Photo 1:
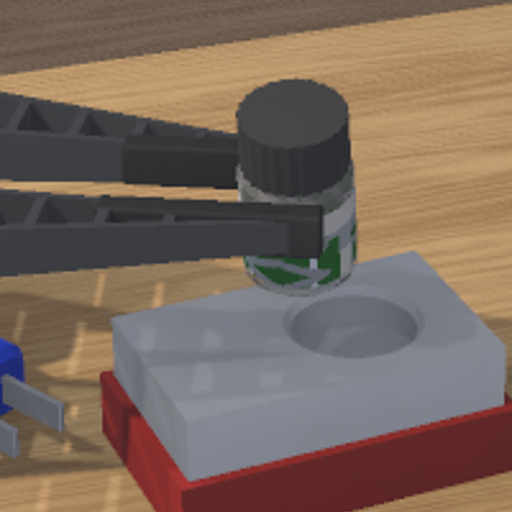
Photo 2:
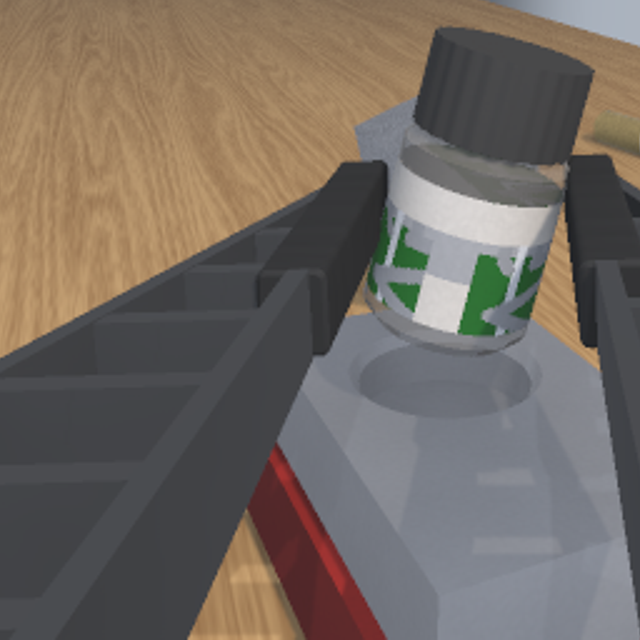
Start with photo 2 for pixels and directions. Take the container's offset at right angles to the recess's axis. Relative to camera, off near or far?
Near

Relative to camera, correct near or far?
Far

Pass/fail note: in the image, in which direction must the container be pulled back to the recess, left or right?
Right

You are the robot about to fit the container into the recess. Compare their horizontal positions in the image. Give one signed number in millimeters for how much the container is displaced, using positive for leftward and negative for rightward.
+1.0 mm

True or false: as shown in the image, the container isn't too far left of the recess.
False

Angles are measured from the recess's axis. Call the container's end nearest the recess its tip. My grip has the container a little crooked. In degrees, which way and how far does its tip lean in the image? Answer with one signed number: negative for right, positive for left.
11°
